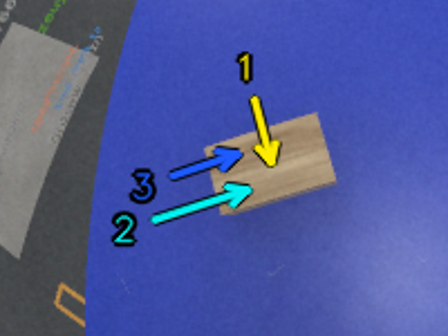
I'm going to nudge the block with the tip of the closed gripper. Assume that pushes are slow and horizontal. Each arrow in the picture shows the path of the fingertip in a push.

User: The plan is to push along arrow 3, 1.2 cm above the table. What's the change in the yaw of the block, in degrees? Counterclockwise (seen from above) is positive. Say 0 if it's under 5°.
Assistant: -13
